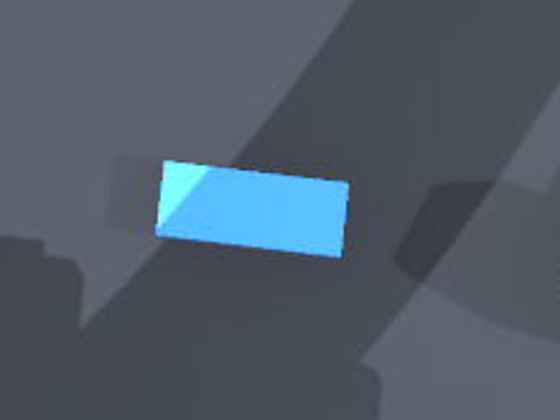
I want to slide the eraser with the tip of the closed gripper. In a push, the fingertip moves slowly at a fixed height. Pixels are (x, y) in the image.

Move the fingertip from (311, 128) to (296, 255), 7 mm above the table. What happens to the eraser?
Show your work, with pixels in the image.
In the image, it goes mostly down.
The center of mass is at (251, 210).
The push's line passes right of the center of mass.
Pushing down, right of the center of mass, turns it clockwise.
Answer: It slides, and turns clockwise by about 45° (seen from above).
